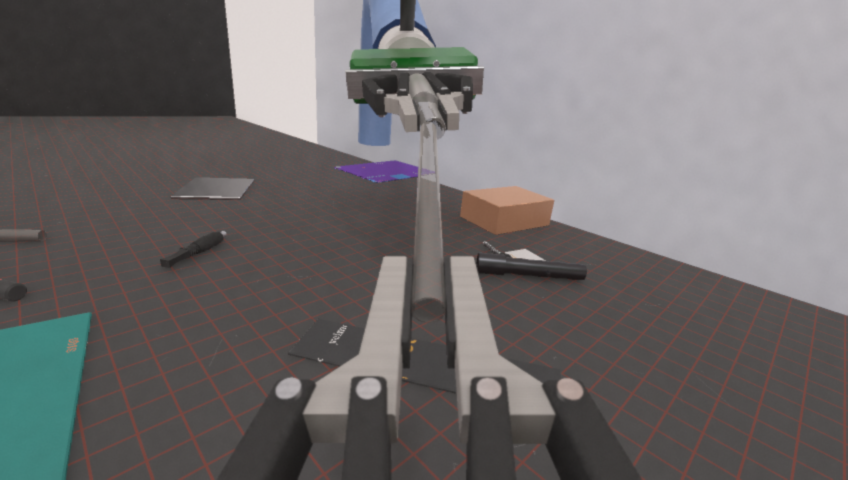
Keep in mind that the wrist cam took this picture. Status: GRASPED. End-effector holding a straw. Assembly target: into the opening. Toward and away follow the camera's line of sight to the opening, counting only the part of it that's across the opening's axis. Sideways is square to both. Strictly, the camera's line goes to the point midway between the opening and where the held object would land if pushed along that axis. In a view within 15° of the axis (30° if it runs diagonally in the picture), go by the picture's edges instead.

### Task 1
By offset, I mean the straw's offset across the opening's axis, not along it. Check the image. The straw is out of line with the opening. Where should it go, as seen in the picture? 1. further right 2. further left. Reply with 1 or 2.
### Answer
1
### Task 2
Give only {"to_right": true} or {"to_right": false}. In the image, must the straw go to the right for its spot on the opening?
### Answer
{"to_right": true}
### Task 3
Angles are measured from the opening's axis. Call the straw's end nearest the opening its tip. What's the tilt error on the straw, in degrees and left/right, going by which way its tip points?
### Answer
6.2° right
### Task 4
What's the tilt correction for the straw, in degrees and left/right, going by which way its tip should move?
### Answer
6.2° left
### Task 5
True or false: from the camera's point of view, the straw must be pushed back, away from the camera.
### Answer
True
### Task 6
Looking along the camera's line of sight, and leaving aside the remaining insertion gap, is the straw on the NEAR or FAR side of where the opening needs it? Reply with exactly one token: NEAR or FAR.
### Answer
NEAR
